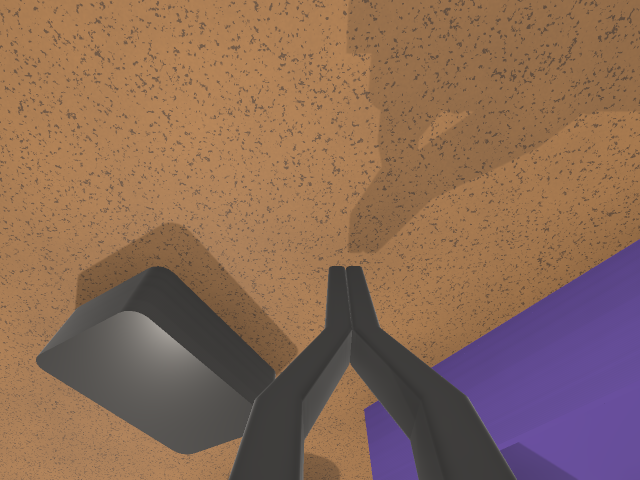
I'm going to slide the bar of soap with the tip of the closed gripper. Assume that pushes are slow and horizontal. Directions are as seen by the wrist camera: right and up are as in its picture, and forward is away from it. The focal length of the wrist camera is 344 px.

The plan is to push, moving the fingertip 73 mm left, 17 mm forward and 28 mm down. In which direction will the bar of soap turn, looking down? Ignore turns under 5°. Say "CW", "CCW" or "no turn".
CCW

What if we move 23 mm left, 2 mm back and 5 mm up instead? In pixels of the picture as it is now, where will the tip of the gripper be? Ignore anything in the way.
(277, 271)

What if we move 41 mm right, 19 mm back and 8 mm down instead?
(487, 321)

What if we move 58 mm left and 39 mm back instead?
(106, 308)

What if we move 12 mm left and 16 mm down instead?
(309, 332)

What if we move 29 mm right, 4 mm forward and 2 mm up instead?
(425, 280)

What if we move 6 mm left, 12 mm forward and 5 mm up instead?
(326, 267)

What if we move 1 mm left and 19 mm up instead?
(342, 232)
